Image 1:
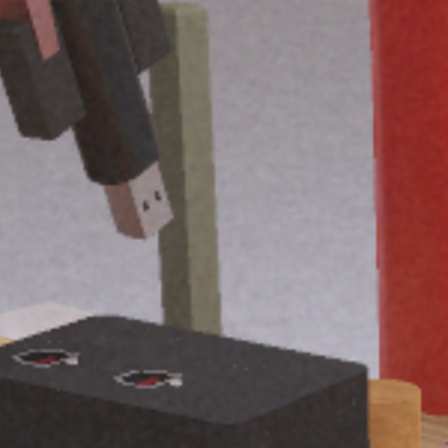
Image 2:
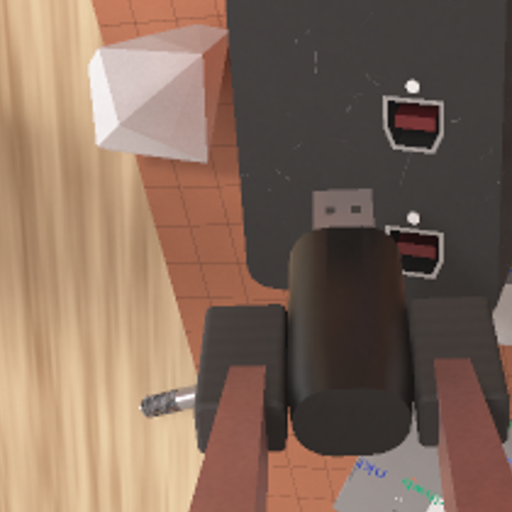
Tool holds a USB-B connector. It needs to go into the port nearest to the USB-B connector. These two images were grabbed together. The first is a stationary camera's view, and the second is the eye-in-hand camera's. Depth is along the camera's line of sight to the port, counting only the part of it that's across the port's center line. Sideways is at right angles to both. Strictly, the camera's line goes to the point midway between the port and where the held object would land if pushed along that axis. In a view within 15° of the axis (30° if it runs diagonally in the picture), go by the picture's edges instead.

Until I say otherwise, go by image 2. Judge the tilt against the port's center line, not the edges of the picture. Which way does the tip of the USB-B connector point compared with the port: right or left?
Left
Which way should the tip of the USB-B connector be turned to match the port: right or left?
Right
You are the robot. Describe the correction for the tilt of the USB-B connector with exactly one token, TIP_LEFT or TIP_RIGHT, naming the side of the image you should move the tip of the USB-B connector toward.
TIP_RIGHT
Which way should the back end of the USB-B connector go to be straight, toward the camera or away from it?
Away from the camera, by 8°.
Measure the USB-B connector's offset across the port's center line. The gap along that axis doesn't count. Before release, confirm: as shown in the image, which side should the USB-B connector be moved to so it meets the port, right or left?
Right
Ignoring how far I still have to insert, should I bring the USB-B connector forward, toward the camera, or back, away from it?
I should bring it forward.
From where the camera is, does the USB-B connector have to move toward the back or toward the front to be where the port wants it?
front
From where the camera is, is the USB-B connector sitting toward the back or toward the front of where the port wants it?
back
